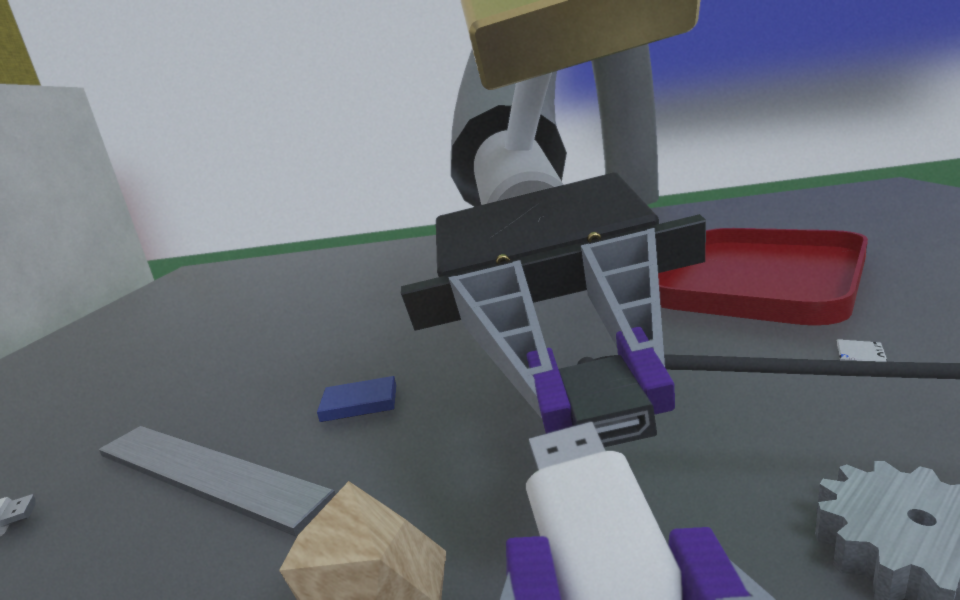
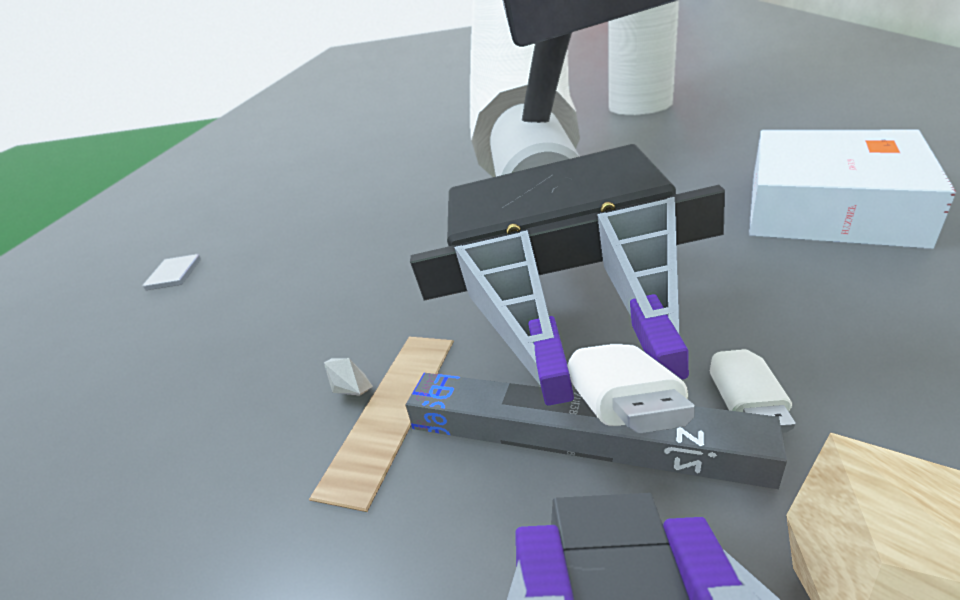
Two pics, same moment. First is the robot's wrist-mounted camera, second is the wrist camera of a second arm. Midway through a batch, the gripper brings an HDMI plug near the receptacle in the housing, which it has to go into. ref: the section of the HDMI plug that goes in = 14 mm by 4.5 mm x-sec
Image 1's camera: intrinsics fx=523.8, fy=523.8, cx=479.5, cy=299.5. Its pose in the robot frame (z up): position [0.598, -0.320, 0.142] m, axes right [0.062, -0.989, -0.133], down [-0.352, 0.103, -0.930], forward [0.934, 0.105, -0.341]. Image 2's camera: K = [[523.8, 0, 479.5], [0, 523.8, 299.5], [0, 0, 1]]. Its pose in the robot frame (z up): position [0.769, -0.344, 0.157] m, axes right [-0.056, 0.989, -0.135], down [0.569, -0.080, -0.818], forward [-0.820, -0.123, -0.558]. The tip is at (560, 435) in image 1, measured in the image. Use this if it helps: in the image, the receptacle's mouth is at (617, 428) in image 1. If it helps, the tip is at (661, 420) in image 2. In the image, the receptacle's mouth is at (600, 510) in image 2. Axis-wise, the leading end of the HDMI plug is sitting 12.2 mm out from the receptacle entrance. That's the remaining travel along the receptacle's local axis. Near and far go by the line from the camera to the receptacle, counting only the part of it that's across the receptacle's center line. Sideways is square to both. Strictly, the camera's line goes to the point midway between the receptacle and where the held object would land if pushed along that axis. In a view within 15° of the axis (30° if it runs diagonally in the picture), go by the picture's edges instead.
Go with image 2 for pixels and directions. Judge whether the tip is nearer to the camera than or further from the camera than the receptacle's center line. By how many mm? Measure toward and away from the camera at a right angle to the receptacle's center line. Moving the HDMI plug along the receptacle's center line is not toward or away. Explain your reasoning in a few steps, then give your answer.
Image 2: tip at (661, 420), receptacle at (600, 510)
Image 1: tip at (560, 435), receptacle at (617, 428)
Let g be the gap along the axis, d the offset away from image 2's camera, and s the offset to the right in image 2
s ≈ 16.9 mm
In image 2 it looks 13.9 mm out along the axis: 0.84 g - 0.54 d + 0.05 s = 13.9
In image 1 it looks -3.3 mm out along the axis: 0.61 g + 0.67 d - 0.43 s = -3.3
Solving: g = 12.2 mm, d = -5.2 mm
Answer: Nearer, 5.2 mm
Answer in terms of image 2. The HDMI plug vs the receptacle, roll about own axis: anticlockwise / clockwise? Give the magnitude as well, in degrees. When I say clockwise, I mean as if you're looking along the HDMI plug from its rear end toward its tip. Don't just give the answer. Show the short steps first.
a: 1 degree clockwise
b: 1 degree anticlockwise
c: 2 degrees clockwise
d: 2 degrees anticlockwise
Across its tip, its midline runs from (628, 425) to (695, 415)
Matched to the receptacle, that would run from (628, 424) to (695, 417)
So it's rolled about 2° clockwise
Answer: c
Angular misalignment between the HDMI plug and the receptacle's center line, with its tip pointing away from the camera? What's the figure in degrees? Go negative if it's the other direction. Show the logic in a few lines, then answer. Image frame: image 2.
Tip at (661, 420)
30 mm back along its center line: (609, 369)
If it were straight, that would be at (622, 330)
The difference has a component of 27.3 px further from the camera
At about 2.98 px/mm, that's 27.3 / 2.98 = 9.2 mm
Its rear end leans asin(9.2 / 30) = 18° that way, so its tip points nearer to the camera
Answer: -18
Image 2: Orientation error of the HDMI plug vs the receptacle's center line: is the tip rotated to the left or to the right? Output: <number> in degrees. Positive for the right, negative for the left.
12
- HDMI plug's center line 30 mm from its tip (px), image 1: (616, 578)
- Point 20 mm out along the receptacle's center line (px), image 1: (644, 484)
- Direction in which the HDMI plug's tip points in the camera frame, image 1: [-0.20, -0.62, 0.75]
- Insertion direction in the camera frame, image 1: [-0.03, -0.35, 0.94]
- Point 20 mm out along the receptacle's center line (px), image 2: (579, 431)
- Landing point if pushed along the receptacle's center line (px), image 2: (683, 470)
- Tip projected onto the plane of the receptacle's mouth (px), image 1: (551, 405)
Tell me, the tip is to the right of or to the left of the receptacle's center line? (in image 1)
Left
